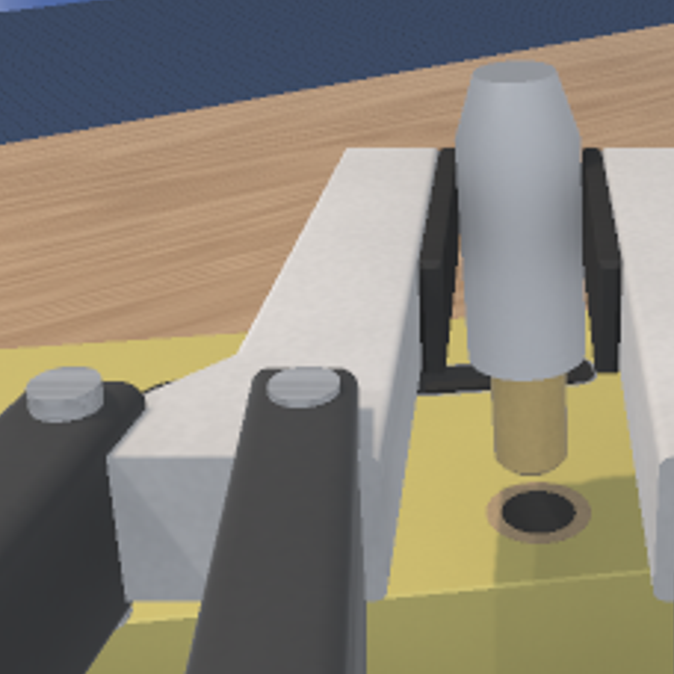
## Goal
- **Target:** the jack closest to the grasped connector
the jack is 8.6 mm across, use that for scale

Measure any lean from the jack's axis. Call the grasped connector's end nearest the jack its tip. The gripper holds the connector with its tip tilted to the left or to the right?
The tip is tilted to the right.

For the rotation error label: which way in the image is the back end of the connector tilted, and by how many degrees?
Left, 2°

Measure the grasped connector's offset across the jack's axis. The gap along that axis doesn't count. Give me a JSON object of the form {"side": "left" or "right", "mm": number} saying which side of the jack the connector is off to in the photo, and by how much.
{"side": "left", "mm": 1}

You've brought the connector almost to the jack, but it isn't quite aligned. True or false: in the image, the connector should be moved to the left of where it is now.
False
